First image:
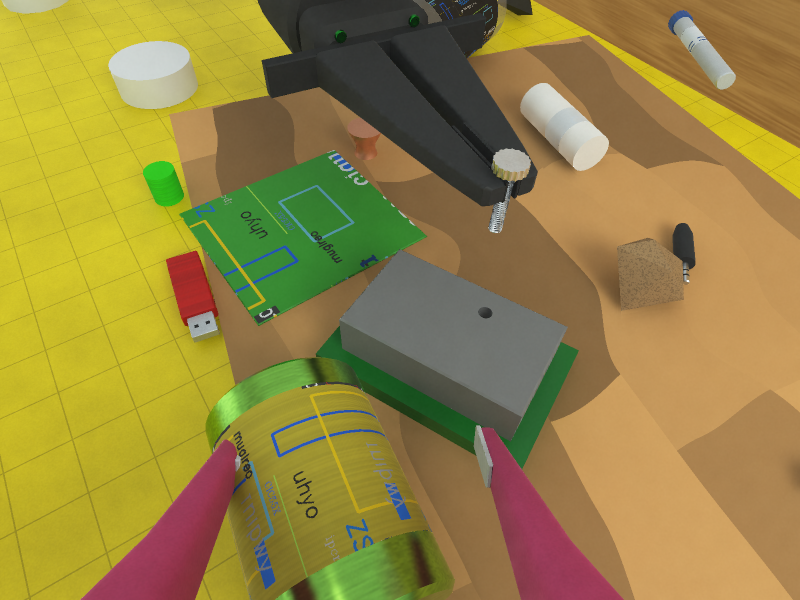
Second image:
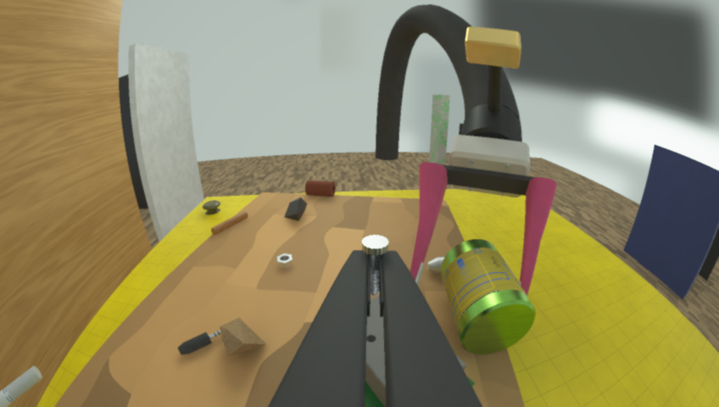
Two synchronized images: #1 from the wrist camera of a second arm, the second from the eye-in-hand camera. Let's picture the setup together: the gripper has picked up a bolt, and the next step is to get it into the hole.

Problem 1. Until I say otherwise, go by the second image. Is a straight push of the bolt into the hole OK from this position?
No. Shift the bolt 0.7 mm to the left and 5.1 mm away from the viewer. Then slide it straight in.
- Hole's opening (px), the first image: (485, 312)
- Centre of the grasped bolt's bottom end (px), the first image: (495, 228)
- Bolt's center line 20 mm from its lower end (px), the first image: (505, 185)
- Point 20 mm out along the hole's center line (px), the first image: (492, 282)
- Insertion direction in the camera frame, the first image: [-0.02, 0.62, 0.79]
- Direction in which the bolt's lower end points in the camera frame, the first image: [-0.03, 0.61, 0.79]
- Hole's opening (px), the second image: (371, 338)
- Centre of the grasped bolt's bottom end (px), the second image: (374, 292)
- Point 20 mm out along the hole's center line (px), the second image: (371, 317)
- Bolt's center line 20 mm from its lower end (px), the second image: (374, 260)
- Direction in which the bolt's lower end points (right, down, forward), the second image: [0.00, 0.93, 0.38]
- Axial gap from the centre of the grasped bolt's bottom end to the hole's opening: 44.7 mm
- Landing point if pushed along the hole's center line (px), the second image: (372, 344)
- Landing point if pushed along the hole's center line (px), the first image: (477, 304)
